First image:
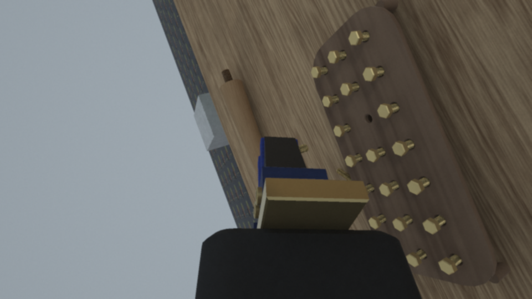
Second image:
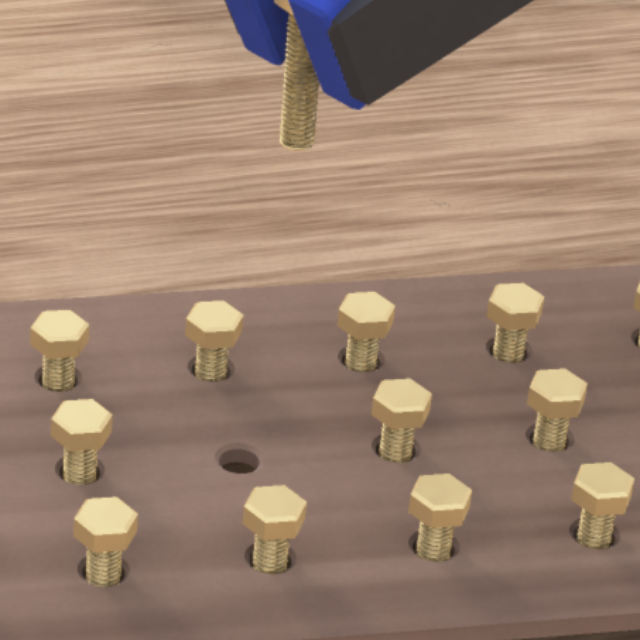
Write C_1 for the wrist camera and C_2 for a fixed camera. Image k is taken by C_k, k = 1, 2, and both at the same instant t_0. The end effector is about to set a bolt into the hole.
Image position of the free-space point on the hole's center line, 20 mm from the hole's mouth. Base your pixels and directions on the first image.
[340, 128]

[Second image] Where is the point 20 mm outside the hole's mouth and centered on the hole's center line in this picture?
[250, 321]

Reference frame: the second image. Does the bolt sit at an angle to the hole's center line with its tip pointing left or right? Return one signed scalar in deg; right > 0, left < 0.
+1

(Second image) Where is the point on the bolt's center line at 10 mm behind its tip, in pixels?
[302, 62]

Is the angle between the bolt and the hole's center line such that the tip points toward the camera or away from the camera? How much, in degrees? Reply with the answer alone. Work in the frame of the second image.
1° toward

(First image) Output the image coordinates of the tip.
[306, 147]

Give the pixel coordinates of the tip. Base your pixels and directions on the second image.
[296, 142]

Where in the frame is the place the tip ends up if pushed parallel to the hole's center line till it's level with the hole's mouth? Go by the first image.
[370, 125]

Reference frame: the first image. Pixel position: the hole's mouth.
[368, 119]

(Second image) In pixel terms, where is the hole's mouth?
[239, 458]

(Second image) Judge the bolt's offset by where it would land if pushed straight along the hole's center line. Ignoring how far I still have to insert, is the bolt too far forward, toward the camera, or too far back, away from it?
It's too far back.

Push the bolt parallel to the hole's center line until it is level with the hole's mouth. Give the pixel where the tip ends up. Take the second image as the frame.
[268, 454]
